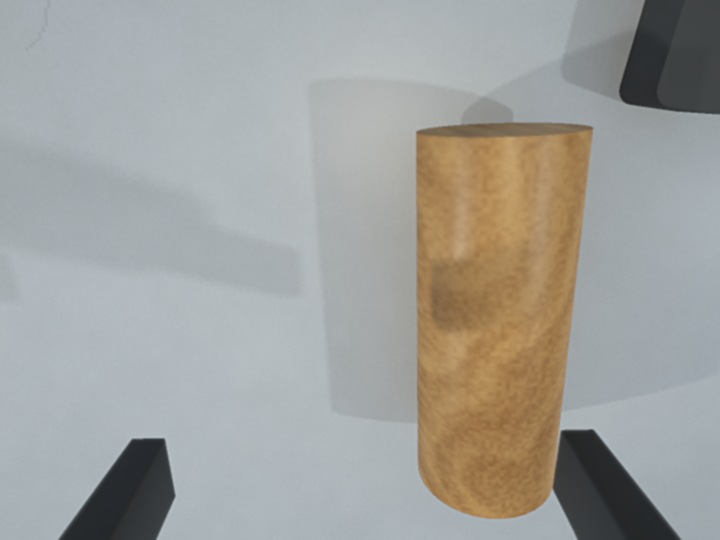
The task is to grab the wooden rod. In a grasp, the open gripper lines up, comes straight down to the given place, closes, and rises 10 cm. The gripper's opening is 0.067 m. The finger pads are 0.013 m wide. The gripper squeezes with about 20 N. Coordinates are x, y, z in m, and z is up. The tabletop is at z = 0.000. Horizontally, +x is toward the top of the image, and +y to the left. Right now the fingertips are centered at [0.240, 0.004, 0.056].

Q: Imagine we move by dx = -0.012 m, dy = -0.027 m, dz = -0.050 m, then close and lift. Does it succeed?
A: Yes
